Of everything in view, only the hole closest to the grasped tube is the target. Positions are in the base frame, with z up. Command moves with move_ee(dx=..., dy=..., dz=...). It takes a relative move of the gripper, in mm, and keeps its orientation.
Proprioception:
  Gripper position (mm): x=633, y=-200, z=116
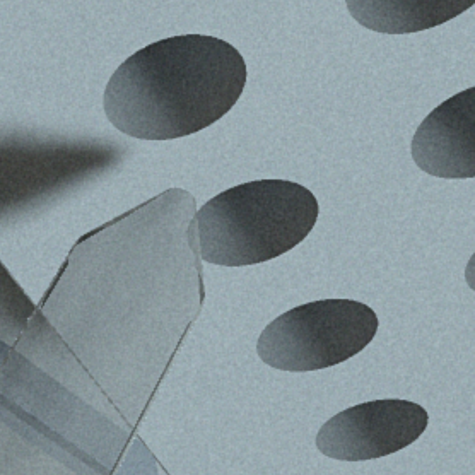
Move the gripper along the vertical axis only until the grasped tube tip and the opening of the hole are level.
move_ee(dx=0, dy=0, dz=-8)

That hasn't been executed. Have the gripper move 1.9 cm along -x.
move_ee(dx=-19, dy=0, dz=0)
